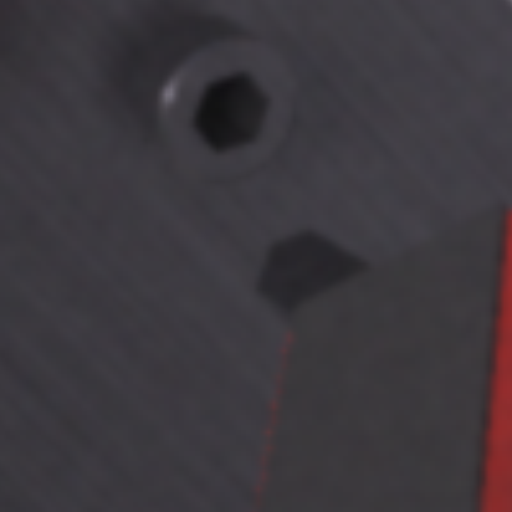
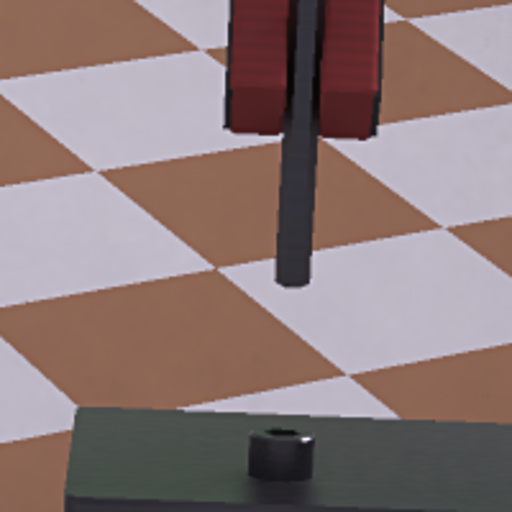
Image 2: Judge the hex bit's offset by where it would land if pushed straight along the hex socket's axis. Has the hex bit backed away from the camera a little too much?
Yes
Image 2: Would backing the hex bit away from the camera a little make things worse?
Yes
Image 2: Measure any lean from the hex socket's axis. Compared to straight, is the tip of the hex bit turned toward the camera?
No
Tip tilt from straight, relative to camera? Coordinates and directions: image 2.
4° away from the camera.
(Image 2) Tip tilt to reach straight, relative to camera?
4° toward the camera.
